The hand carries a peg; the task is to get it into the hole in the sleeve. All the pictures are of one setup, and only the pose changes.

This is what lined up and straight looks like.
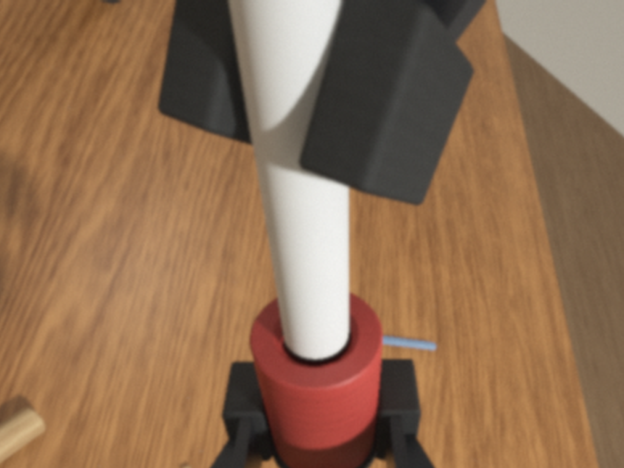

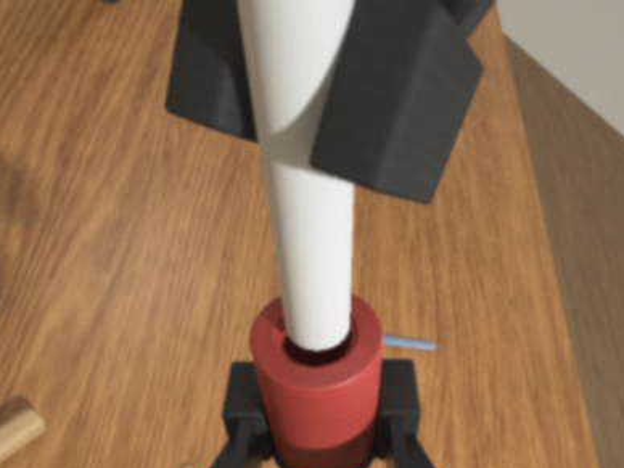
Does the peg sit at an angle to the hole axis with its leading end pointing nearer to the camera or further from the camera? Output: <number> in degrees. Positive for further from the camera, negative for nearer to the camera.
3.2

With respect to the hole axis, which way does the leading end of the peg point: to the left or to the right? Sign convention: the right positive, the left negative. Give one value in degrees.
-0.6

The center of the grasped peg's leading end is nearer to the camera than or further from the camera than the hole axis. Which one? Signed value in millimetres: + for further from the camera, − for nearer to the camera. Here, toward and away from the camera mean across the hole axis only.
1.8
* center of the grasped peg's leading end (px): [317, 323]
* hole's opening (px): [315, 333]
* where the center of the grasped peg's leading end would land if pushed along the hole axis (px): [317, 325]

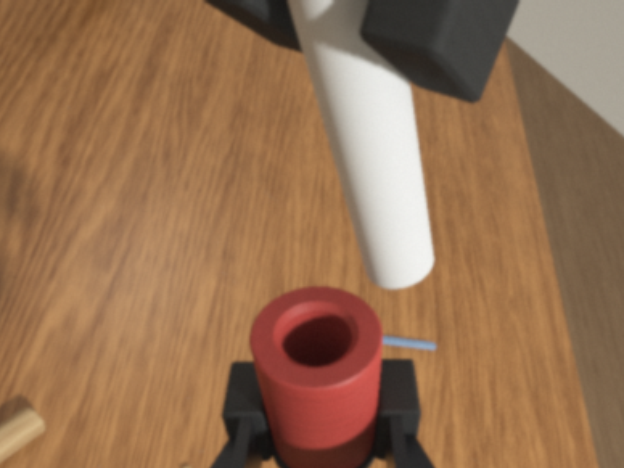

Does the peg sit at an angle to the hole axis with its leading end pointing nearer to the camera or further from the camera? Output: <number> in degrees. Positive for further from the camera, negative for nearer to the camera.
-0.2

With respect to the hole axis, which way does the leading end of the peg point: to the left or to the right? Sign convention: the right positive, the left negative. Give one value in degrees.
13.6

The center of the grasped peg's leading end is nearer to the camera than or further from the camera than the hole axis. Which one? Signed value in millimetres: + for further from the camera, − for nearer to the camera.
7.0
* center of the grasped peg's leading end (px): [398, 263]
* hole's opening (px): [315, 333]
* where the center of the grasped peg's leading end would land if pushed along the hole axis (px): [394, 304]

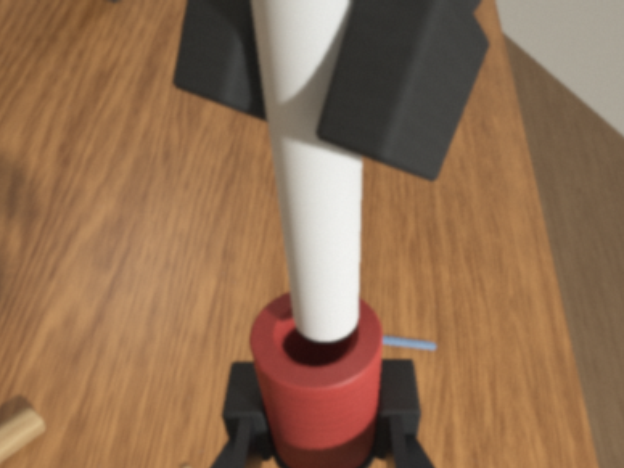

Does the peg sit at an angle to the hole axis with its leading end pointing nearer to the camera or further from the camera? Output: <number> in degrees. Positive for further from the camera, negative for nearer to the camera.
0.0

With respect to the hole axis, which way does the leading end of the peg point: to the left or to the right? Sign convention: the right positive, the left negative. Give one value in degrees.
0.0

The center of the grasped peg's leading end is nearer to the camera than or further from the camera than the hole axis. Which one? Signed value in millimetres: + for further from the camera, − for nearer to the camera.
2.3
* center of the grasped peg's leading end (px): [325, 315]
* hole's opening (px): [315, 333]
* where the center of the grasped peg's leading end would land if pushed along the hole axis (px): [326, 322]

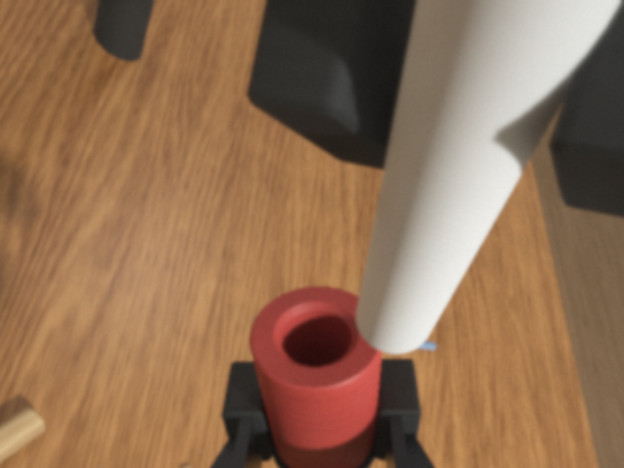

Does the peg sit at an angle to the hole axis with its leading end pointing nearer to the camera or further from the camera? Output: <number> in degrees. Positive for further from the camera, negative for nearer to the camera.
16.6

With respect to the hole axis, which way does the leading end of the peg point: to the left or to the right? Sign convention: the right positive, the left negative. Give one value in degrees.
-4.0

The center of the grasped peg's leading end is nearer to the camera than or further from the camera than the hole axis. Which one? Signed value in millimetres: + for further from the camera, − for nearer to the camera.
-7.3
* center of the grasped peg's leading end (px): [394, 317]
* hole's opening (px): [315, 333]
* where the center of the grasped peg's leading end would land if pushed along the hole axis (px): [388, 367]
